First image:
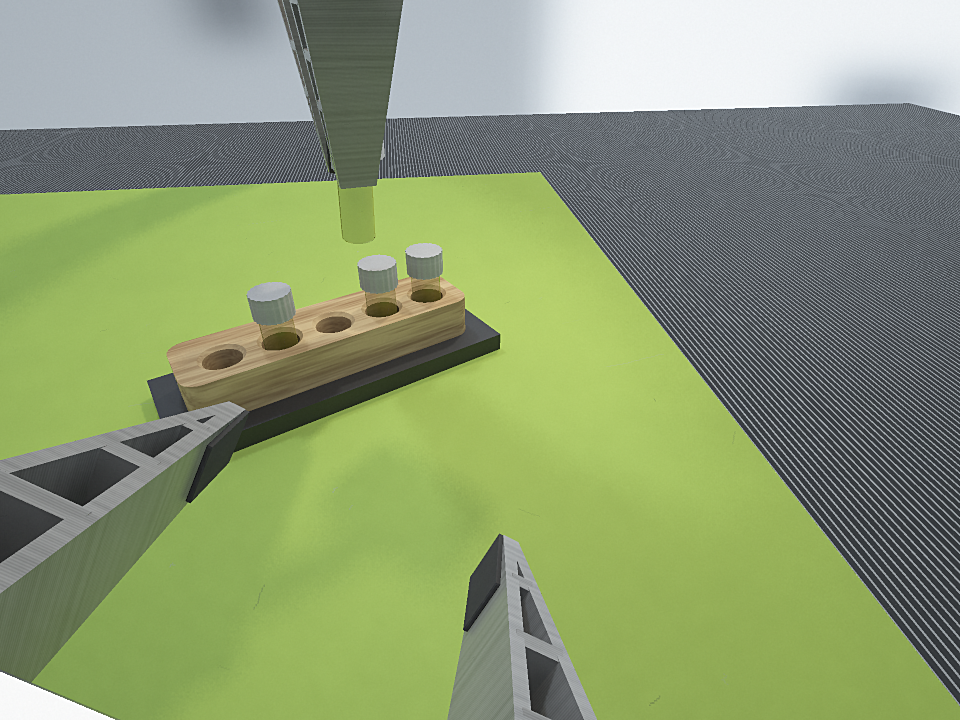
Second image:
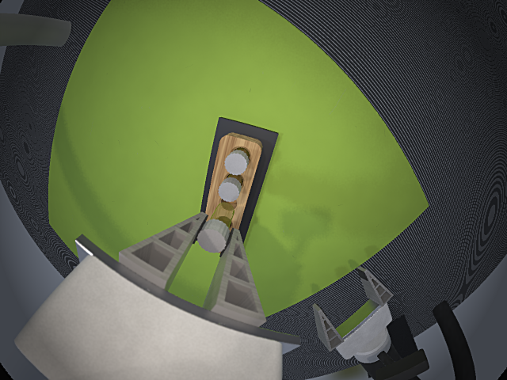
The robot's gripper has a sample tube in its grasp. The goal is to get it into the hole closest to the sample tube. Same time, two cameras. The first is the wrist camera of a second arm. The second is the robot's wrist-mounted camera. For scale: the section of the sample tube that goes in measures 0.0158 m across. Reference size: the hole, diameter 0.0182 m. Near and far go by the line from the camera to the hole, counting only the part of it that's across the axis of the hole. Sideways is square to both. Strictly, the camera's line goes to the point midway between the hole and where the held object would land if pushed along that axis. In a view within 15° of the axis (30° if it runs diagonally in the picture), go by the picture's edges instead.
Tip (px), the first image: (358, 238)
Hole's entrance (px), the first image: (333, 322)
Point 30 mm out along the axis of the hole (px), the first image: (323, 268)
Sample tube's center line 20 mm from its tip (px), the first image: (355, 197)
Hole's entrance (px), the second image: (228, 204)
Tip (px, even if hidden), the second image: (225, 210)
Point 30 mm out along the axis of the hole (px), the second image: (221, 218)
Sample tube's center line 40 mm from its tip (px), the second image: (213, 236)
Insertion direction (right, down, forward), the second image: [0.09, -0.37, 0.92]
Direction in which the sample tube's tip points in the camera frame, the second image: [0.07, -0.32, 0.94]
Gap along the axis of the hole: 4.17 cm
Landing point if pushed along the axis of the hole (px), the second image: (234, 190)
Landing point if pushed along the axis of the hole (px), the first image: (368, 313)

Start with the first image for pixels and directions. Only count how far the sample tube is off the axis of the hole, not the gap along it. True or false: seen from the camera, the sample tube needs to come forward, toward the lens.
True

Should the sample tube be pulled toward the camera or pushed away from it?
pulled

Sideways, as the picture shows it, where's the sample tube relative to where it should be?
Too far right

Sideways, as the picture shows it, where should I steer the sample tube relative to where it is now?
Further left

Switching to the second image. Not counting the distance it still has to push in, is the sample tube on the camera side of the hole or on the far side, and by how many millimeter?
On the camera side, 18.7 mm.

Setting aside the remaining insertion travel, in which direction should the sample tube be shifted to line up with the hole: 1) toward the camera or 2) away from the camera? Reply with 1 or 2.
2
